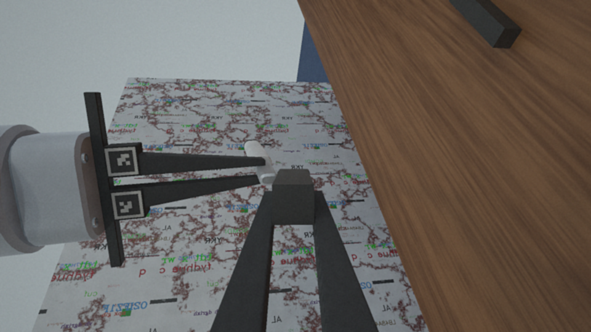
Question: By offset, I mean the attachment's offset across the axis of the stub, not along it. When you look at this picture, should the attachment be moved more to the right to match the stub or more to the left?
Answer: left

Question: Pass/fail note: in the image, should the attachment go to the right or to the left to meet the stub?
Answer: To the left

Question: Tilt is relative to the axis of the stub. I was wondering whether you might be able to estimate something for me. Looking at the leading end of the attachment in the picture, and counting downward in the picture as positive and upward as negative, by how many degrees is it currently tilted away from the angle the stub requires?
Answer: +7.0°

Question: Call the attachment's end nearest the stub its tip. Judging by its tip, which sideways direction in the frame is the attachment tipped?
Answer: Right

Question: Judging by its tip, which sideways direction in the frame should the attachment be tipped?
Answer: Left
